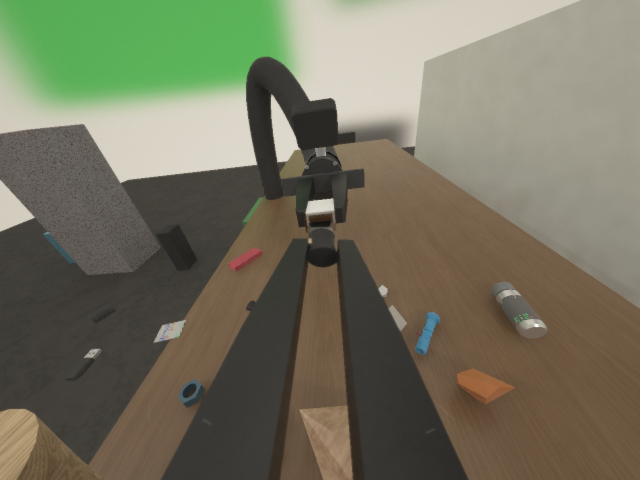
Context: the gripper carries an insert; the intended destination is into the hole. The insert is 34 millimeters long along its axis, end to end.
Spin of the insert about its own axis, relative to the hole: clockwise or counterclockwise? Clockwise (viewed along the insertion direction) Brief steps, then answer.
Across its tip, its midline runs from (311, 229) to (331, 230)
Matched to the hole, that would run from (311, 231) to (331, 228)
So it's rolled about 8° clockwise
Final answer: clockwise

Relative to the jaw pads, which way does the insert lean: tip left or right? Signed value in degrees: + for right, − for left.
-3

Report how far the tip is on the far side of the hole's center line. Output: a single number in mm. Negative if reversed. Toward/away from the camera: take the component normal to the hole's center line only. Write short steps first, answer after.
Tip at (321, 229), hole at (320, 225)
Gap along the axis ≈ 11.7 mm
Pushed straight in, it lands at (321, 223)
Its miss has a component of 2.3 px closer to the camera
Scale that way ≈ 1.33 px/mm
Offset = 2.3 / 1.33 = 1.7 mm
Final answer: -1.7

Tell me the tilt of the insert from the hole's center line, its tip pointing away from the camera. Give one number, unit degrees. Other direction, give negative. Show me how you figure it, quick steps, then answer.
If it were straight, the insert would be seen about 24° from end-on
It's seen about 24° from end-on
Its back end leans 24 - 24 = 0°
Final answer: 0

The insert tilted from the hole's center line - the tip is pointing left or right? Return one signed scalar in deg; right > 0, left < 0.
-3
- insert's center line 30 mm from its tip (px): (322, 253)
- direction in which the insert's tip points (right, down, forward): [-0.02, -0.45, 0.89]
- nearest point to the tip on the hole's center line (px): (319, 232)
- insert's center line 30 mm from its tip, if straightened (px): (319, 253)
